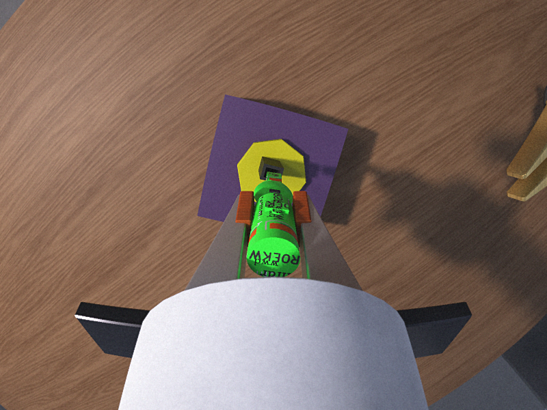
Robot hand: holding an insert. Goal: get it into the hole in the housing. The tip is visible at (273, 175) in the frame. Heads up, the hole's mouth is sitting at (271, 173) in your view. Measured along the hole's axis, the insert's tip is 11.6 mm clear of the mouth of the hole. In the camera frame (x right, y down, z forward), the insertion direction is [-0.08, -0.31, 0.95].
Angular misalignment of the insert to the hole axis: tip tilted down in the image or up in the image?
up
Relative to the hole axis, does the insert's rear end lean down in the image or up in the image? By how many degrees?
9 deg down
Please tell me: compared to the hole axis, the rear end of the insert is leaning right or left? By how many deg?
5 deg left
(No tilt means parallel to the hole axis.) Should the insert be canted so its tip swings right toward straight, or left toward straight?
Left
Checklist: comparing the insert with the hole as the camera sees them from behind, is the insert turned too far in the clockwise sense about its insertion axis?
No
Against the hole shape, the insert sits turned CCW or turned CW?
CCW
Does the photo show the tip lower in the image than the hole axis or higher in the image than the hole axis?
higher
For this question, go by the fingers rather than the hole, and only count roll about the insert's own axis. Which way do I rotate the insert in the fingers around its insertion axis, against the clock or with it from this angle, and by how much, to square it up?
Against the clock, 9°
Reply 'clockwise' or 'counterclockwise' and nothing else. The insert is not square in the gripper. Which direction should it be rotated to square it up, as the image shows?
counterclockwise
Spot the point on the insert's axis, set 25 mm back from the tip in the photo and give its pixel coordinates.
(273, 194)
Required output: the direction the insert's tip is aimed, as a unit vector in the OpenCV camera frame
[0.00, -0.45, 0.89]
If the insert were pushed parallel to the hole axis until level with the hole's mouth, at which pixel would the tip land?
(271, 171)
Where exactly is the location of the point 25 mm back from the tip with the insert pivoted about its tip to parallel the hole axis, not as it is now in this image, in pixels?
(277, 186)
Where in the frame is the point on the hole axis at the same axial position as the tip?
(273, 178)
